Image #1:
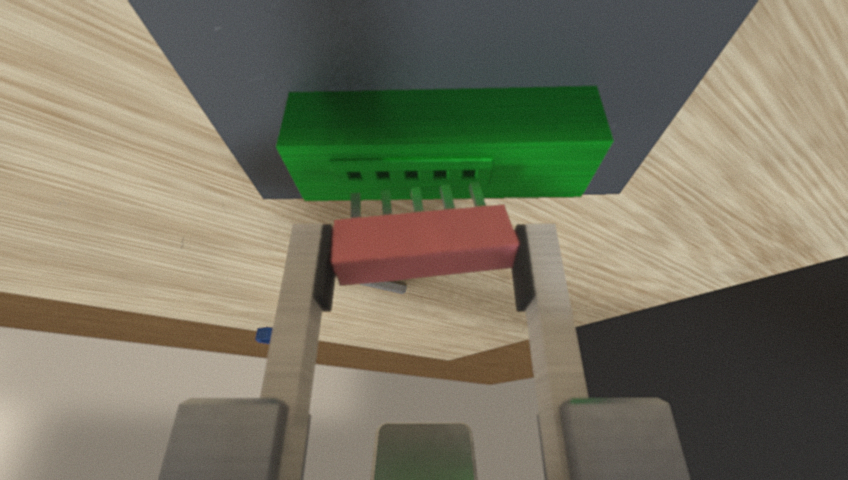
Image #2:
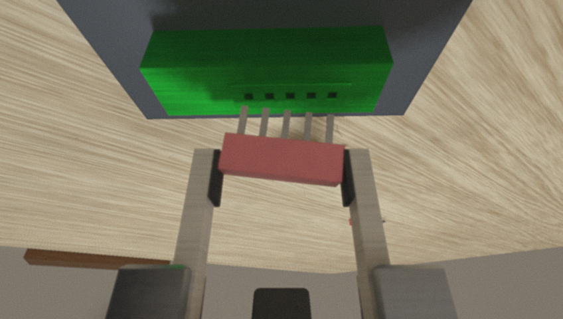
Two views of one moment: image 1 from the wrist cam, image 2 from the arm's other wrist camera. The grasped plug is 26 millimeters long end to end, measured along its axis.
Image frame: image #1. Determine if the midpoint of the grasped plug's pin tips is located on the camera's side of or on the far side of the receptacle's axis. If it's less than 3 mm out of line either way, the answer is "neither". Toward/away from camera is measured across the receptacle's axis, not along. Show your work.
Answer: Image #1: leading end at [415, 190], receptacle at [412, 175]
Image #2: leading end at [287, 111], receptacle at [290, 96]
Let g be the gap along the axis, d the offset away from image #1's camera, and s the offset to the right in image #1
s ≈ 1.0 mm
In image #1 it looks 4.1 mm out along the axis: 0.79 g + 0.61 d = 4.1
In image #2 it looks 5.3 mm out along the axis: 0.73 g - 0.68 d - 0.05 s = 5.3
Solving: g = 6.2 mm, d = -1.3 mm
Answer: neither

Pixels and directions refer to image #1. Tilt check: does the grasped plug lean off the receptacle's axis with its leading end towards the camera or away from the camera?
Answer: away

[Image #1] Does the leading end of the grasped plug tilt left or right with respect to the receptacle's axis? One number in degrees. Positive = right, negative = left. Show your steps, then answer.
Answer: Leading end at [415, 190]
20 mm back along its center line: [424, 247]
If it were straight, that would be at [414, 258]
The difference has a component of 9.2 px right
At about 4.16 px/mm, that's 9.2 / 4.16 = 2.2 mm
Its back end leans asin(2.2 / 20) = 6° that way, so its leading end points left
Answer: -6

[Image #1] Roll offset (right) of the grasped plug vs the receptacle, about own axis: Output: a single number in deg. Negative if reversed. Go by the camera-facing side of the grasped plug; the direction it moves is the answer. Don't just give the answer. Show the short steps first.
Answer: Across its leading end, its midline runs from [351, 196] to [478, 185]
Matched to the receptacle, that would run from [351, 197] to [478, 184]
So it's rolled about 1° right
Answer: 1

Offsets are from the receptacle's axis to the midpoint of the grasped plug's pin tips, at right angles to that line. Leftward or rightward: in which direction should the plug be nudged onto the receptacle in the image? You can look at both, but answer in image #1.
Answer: Leftward

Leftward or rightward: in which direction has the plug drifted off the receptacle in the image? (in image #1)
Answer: Rightward
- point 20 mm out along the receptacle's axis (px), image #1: [411, 238]
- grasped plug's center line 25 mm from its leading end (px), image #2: [279, 176]
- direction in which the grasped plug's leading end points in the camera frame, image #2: [0.12, -0.95, 0.28]
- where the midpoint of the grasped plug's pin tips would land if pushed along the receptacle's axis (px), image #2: [287, 99]
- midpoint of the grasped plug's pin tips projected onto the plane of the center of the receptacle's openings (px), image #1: [415, 172]

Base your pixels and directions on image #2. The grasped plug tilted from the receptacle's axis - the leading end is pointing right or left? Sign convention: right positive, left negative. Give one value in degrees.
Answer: 7

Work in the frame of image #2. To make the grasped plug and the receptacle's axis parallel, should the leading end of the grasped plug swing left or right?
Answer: left

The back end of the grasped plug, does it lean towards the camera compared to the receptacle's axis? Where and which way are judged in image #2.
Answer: no
